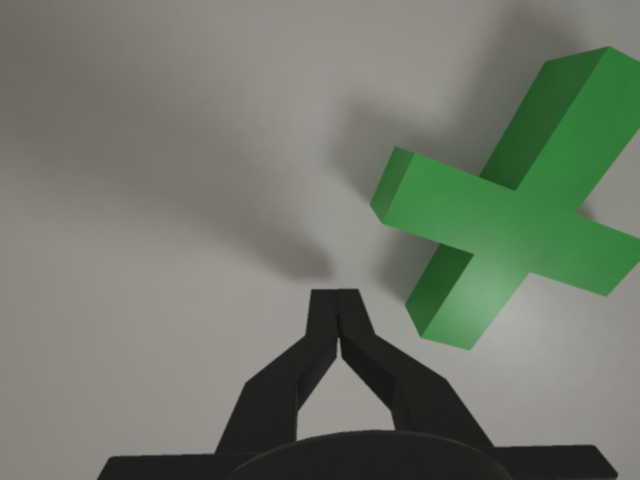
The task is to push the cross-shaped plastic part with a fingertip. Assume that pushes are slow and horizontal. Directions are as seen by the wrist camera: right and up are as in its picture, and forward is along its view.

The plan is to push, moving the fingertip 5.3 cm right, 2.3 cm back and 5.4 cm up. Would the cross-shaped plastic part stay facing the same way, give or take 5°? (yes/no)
no

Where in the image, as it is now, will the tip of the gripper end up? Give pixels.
(486, 164)
